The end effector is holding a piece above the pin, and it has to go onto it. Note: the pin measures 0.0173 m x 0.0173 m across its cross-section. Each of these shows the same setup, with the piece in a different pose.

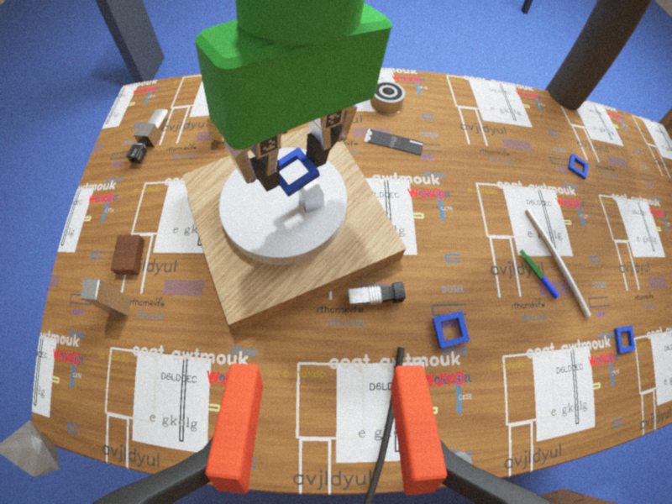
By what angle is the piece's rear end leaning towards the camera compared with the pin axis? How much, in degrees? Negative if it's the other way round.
3

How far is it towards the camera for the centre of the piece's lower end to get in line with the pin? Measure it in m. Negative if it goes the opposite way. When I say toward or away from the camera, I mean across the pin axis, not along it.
-0.0022

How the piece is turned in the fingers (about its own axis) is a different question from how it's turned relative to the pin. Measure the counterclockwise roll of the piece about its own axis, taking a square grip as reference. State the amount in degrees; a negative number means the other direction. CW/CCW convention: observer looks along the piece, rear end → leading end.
0

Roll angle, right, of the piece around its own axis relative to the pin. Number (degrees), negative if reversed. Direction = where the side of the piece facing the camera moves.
10

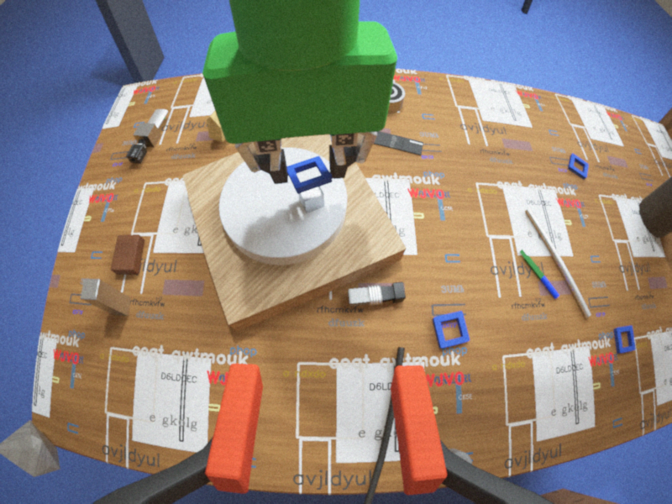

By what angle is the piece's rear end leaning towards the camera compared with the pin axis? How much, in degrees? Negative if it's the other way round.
-14

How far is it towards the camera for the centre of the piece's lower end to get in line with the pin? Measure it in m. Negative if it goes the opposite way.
0.0019

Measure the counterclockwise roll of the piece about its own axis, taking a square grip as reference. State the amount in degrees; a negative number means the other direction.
15

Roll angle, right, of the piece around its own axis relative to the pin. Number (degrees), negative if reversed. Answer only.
-3
